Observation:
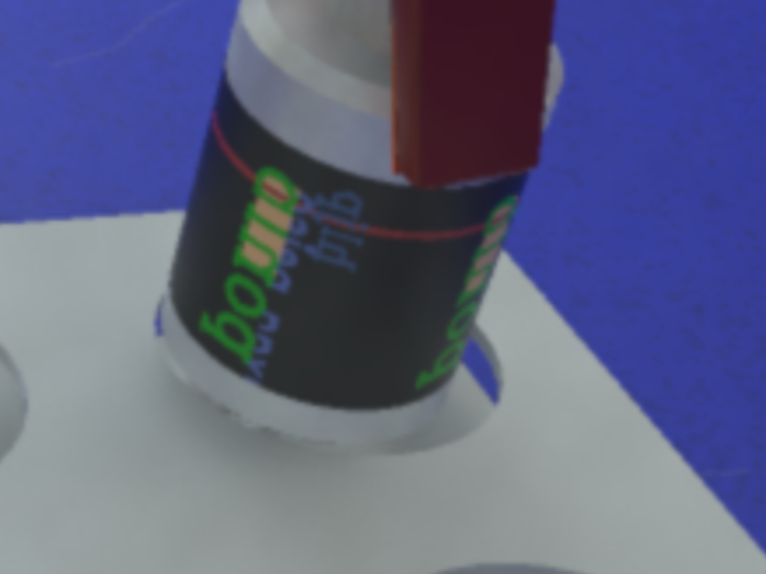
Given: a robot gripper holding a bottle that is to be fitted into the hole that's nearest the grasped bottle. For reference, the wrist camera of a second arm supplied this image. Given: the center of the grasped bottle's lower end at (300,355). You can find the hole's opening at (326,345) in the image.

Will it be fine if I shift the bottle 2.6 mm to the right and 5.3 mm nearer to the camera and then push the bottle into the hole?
No. That move goes the wrong way. Tilt the bottle's top 4° to the left and 3° further from the camera, pivoting on its bottom. Shift the bottle 2.6 mm to the right and 5.3 mm further from the camera. Then push it straight in.
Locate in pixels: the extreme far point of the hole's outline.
(344,255)
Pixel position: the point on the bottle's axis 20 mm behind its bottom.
(343,215)
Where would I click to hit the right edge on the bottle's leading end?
(426,392)
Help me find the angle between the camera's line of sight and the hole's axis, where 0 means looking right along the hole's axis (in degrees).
55
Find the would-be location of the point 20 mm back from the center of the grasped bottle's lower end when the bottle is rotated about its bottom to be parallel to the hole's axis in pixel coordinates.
(330,206)
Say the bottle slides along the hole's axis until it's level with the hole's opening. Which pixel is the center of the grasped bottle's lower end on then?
(297,366)
